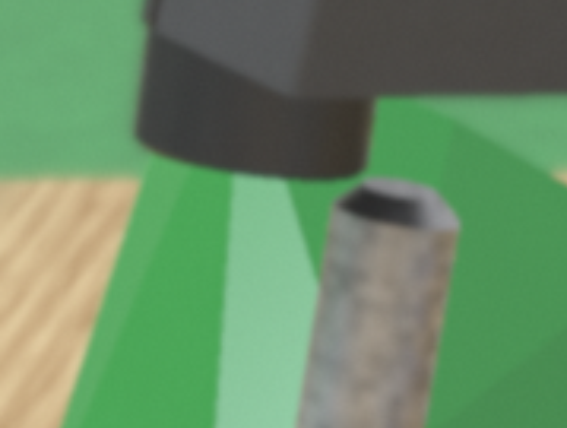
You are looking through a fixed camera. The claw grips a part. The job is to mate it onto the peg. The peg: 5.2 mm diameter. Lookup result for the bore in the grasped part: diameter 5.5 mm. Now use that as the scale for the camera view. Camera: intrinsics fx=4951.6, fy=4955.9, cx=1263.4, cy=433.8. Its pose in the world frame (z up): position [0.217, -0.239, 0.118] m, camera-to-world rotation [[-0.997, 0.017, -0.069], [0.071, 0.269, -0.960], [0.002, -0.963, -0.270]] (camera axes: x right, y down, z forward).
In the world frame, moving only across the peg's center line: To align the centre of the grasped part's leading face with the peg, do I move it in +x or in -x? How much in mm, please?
-x, 5.9 mm
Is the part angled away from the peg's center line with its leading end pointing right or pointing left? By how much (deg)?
right, 2 degrees
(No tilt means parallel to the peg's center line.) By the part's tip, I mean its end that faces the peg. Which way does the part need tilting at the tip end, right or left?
Left
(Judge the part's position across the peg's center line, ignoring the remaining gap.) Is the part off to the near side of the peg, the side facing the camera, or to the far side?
near
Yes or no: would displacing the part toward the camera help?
No
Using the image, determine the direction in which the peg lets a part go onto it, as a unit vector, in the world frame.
[0.20, 0.02, -0.98]
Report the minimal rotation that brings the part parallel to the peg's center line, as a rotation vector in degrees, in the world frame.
[-2, -2, -1]
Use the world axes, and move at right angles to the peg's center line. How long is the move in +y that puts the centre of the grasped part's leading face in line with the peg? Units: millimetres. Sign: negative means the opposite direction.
-1.4
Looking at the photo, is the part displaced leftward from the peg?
Yes
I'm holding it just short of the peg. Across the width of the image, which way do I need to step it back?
To the right.
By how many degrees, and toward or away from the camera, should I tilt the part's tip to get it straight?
3 degrees, away from the camera.
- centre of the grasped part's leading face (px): (249, 157)
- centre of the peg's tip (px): (400, 188)
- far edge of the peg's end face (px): (401, 180)
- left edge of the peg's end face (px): (362, 181)
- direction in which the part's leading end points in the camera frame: [-0.17, 0.97, 0.19]
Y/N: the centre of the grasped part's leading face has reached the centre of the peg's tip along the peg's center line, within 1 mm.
yes
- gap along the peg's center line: 0.4 mm
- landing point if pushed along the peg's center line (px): (247, 167)
